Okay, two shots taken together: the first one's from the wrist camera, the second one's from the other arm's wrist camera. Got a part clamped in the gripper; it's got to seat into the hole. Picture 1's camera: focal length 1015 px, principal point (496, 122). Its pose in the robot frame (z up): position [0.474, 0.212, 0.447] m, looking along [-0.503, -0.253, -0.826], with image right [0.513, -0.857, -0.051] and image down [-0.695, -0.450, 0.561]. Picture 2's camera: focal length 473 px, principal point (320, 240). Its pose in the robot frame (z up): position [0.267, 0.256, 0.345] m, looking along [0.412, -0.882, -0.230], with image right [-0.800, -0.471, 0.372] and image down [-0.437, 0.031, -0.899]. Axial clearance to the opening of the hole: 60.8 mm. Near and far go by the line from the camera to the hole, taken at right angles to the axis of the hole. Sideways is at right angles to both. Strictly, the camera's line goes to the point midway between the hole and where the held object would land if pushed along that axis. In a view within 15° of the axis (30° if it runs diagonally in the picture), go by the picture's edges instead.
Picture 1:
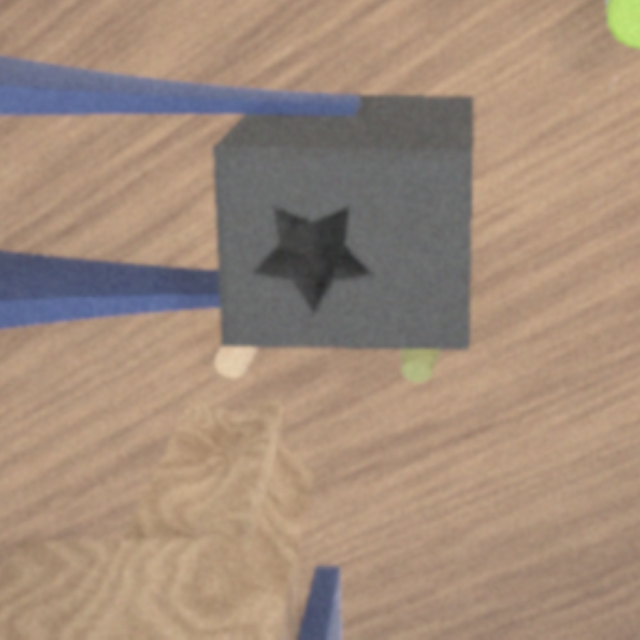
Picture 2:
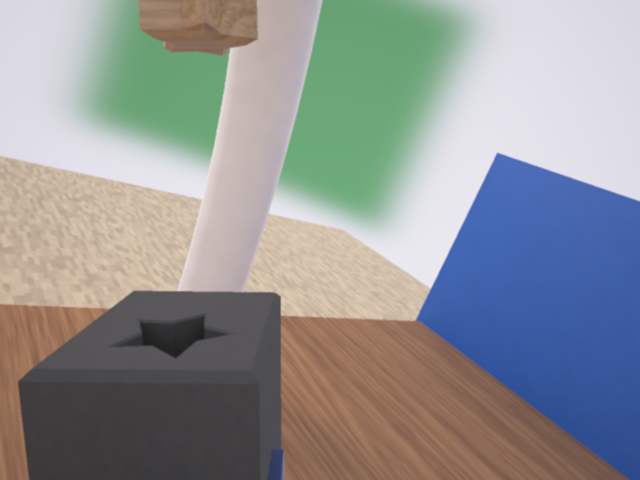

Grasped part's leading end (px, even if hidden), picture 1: (241, 449)
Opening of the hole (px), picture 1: (311, 256)
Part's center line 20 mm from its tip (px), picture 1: (213, 528)
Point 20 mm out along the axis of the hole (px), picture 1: (295, 293)
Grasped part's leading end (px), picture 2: (199, 45)
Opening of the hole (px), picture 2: (173, 332)
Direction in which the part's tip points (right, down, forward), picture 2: [0.00, 0.99, 0.15]
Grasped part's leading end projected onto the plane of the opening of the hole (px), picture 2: (209, 335)
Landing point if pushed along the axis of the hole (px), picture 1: (306, 292)
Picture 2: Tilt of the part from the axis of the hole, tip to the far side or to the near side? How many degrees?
Near side, 2.6°
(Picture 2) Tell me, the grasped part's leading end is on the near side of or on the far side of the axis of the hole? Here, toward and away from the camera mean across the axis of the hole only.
Near side
